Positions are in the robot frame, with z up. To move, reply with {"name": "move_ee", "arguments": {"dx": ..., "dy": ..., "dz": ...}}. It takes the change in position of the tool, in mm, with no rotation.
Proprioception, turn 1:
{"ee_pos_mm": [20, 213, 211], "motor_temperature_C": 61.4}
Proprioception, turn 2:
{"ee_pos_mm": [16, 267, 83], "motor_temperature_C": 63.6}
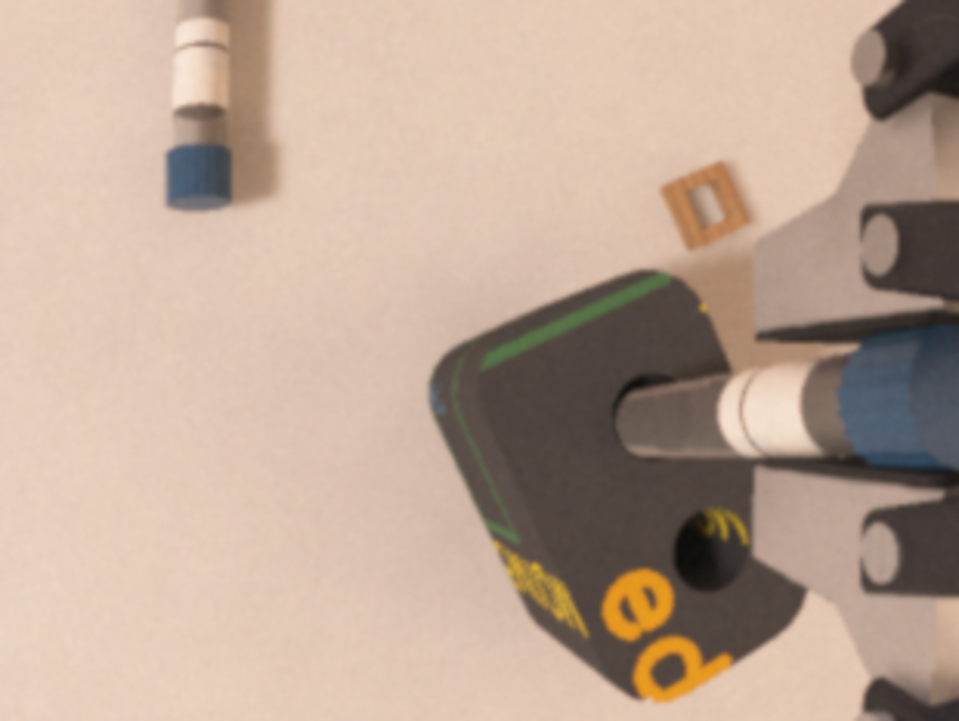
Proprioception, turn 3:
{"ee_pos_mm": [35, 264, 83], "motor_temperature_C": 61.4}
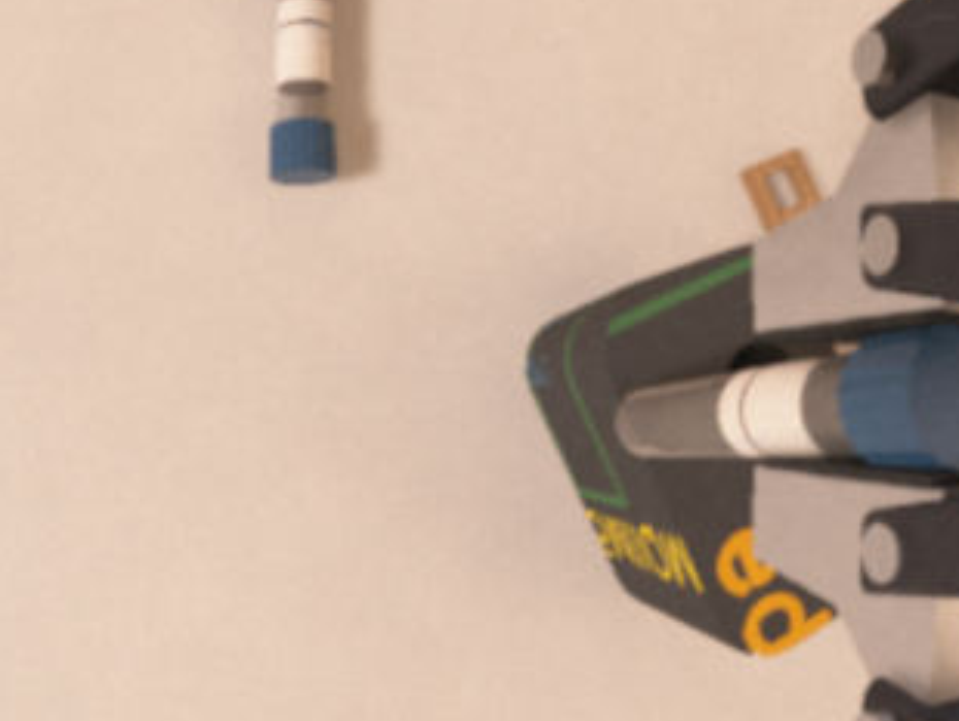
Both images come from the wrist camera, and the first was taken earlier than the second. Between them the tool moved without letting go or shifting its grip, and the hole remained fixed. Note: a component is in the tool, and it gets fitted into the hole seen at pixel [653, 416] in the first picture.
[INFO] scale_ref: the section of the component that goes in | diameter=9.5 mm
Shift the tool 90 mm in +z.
{"name": "move_ee", "arguments": {"dx": 0, "dy": 0, "dz": 90}}
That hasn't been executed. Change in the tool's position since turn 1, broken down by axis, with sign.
[15, 51, -128]
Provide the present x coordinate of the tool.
35 mm
